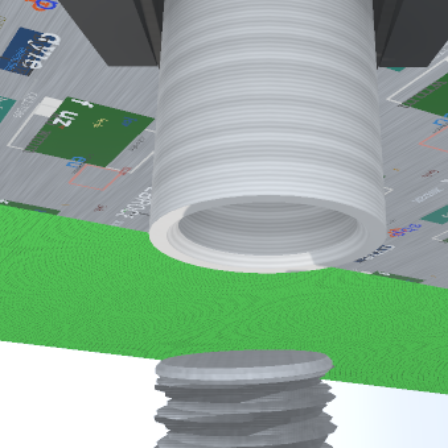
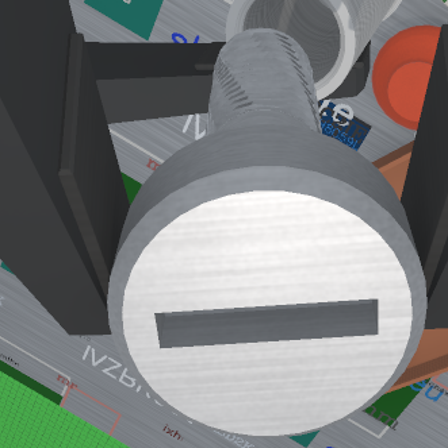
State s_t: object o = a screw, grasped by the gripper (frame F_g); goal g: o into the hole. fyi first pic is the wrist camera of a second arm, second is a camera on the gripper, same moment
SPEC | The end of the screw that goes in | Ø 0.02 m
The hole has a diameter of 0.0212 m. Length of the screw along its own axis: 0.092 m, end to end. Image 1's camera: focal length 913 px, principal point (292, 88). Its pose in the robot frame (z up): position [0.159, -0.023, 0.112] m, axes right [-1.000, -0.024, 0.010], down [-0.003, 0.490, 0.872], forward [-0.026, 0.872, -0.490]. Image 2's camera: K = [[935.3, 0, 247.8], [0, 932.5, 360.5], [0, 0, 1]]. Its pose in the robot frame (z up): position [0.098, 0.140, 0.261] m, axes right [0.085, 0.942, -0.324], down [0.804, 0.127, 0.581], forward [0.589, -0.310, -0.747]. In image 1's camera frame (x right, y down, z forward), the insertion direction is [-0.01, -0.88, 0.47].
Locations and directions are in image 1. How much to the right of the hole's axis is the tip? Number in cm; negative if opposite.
-0.26
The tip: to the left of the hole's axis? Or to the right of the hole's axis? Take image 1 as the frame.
Left
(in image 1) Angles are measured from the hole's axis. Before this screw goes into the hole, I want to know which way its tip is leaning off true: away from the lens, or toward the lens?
Toward the lens
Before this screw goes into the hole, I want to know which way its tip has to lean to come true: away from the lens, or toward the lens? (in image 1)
Away from the lens
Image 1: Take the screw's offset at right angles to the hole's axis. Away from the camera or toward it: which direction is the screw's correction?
Away from the camera.
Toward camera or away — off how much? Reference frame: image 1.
1.6 mm toward the camera.
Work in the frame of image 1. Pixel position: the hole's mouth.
(268, 238)
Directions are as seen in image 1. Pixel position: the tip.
(244, 358)
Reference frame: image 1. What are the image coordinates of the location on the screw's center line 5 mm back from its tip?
(245, 405)
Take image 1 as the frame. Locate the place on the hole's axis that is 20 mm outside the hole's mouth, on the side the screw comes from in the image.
(267, 415)
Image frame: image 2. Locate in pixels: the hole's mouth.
(289, 40)
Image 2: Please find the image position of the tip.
(262, 76)
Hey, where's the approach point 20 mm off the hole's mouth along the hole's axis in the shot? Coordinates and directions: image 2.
(260, 74)
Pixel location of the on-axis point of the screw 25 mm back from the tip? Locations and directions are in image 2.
(263, 121)
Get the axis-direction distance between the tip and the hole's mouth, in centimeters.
1.42
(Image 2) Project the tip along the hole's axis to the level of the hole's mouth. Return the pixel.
(282, 52)
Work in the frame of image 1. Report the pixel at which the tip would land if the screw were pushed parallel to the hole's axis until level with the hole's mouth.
(246, 234)
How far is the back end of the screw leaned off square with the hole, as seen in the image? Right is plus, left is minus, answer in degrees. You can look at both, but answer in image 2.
17°
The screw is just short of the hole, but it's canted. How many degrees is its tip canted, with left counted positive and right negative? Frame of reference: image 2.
+17°
